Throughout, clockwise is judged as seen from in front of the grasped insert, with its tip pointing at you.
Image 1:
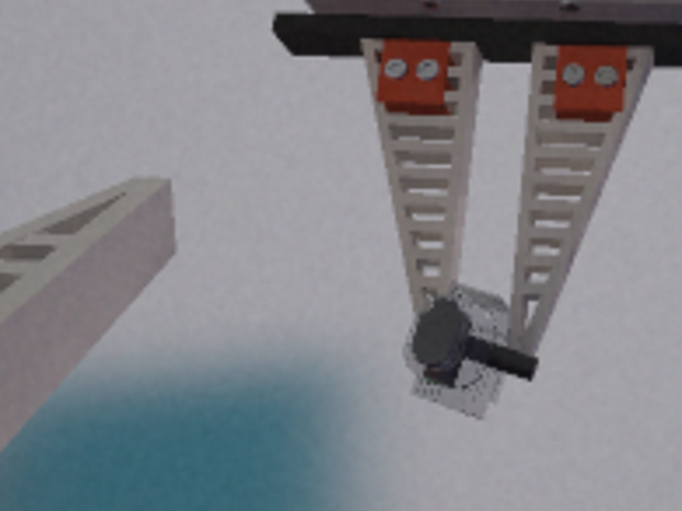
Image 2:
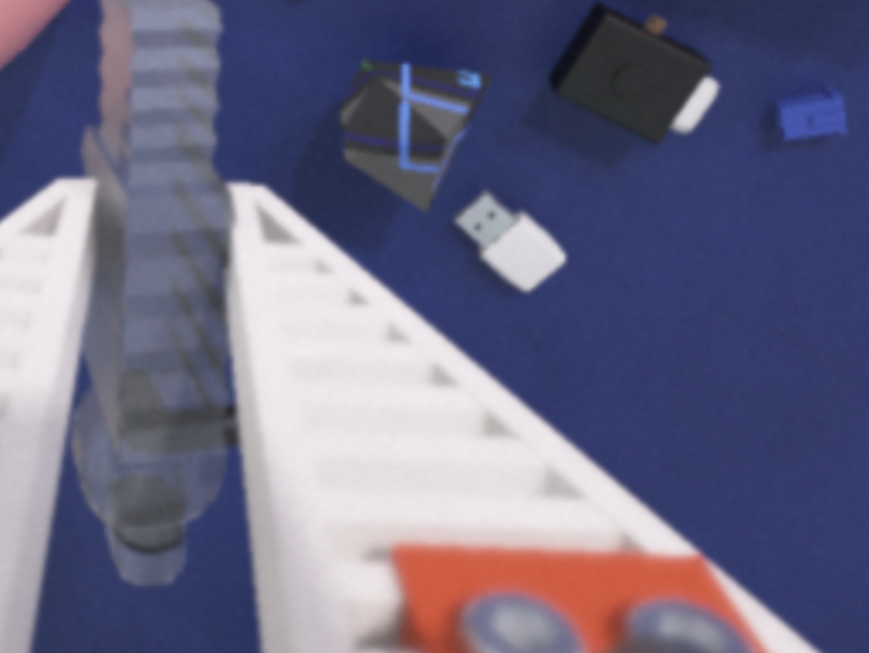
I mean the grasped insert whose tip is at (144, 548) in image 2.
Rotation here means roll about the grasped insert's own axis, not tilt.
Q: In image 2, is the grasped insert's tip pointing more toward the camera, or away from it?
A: away
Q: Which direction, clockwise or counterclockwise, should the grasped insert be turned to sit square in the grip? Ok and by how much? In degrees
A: 14 deg counterclockwise
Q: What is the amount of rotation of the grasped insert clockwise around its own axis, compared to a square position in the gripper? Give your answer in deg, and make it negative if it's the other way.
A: 14
